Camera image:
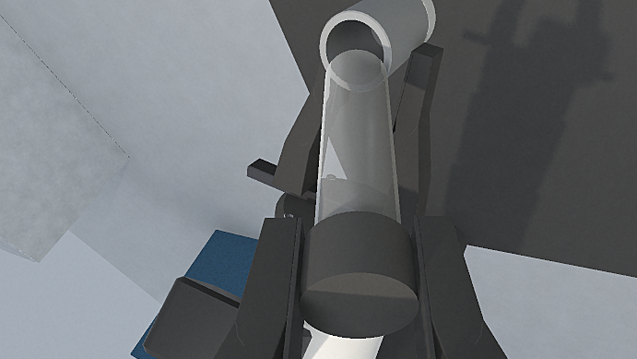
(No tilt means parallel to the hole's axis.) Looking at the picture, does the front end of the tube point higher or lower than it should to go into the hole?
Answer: higher

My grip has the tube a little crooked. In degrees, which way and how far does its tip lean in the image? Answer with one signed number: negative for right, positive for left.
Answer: 24°

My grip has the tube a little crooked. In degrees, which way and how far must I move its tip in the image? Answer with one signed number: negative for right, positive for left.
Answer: -24°

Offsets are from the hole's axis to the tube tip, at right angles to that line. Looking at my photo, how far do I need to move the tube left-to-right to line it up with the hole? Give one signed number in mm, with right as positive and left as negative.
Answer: -3.0 mm

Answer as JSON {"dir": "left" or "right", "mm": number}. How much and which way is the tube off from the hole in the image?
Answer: {"dir": "right", "mm": 3.0}

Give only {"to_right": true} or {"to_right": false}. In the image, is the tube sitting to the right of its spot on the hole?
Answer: {"to_right": true}

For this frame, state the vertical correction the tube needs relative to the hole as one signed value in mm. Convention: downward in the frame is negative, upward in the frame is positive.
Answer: +4.9 mm
